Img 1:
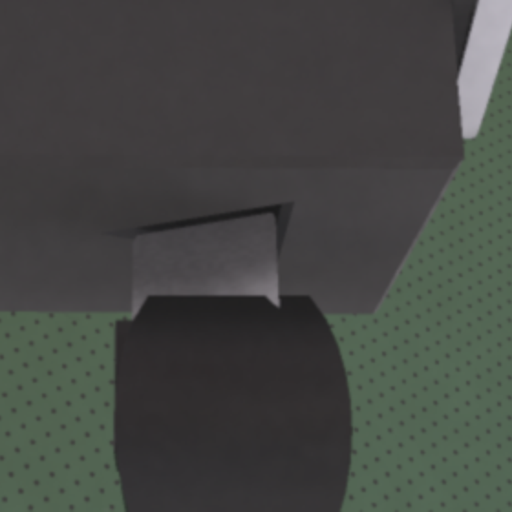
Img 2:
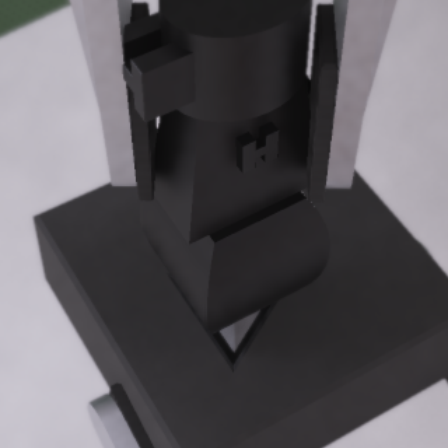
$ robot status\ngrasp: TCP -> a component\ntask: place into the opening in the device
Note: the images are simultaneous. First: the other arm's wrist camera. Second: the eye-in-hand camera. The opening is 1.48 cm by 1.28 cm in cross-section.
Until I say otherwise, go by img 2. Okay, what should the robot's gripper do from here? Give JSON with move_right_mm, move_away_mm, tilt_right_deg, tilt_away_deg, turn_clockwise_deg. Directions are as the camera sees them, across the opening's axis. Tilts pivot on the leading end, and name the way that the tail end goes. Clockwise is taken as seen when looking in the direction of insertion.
{"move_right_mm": -0.1, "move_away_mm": 0.2, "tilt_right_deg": 0, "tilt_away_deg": 0, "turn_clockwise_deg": 0}
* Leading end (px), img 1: [223, 235]
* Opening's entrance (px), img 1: [223, 234]
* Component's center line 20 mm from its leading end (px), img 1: [229, 495]
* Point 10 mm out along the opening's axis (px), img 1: [225, 358]
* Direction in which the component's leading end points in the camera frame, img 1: [0.00, -0.91, 0.42]
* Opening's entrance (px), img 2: [231, 304]
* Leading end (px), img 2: [232, 305]
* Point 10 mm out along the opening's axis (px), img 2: [232, 259]
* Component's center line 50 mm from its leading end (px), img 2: [236, 22]
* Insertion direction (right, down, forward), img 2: [0.00, 0.67, 0.75]
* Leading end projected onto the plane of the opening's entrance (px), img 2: [232, 305]
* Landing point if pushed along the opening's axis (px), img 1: [223, 233]
